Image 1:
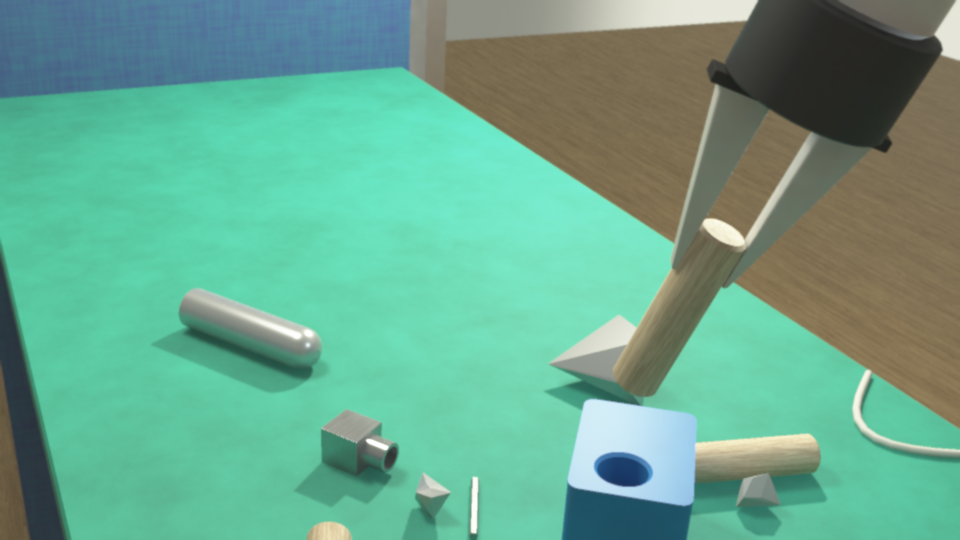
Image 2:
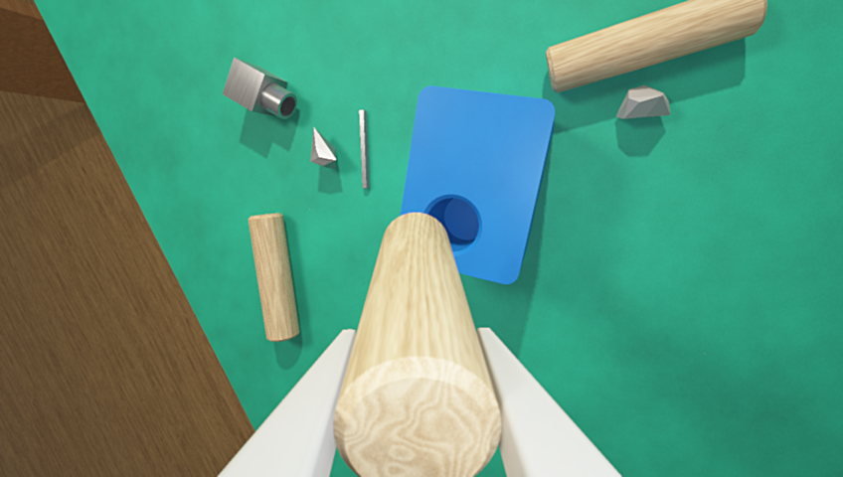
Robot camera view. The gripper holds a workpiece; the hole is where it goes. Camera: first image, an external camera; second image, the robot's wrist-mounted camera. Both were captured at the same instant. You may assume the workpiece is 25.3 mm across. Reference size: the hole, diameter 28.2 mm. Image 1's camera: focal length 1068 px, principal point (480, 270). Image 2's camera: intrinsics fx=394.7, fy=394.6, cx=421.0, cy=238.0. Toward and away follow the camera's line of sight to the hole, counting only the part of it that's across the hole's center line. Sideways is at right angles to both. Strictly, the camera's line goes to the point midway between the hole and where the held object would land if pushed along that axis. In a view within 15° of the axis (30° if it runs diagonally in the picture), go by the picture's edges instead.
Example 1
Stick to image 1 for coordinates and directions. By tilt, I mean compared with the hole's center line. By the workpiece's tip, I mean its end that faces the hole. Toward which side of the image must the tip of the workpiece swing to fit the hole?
Right

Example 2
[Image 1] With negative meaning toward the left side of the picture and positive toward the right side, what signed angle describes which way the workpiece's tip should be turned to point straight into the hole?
+20°

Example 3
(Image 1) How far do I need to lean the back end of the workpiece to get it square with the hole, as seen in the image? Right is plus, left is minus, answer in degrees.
-20°

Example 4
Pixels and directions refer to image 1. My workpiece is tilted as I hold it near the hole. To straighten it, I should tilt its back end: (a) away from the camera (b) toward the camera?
a

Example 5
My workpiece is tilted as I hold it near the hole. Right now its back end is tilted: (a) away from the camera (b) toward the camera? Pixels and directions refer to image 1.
b

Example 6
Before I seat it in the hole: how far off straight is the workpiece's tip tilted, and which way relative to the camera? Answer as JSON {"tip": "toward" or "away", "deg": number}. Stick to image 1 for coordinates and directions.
{"tip": "away", "deg": 4}
